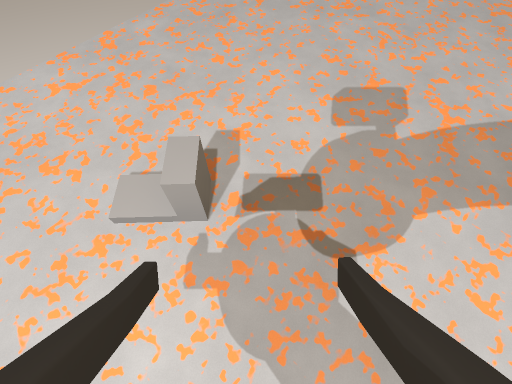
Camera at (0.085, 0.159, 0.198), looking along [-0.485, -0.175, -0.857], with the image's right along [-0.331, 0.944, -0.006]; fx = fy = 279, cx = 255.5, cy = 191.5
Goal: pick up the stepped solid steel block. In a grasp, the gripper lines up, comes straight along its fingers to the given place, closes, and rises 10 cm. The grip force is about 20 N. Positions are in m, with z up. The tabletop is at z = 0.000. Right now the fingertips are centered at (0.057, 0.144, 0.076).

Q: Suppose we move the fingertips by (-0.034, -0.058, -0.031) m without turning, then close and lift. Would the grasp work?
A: No

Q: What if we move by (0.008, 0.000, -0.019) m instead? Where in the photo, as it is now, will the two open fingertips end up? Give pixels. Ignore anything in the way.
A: (162, 301) and (325, 297)

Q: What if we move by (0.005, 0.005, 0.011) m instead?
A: (153, 285) and (353, 281)
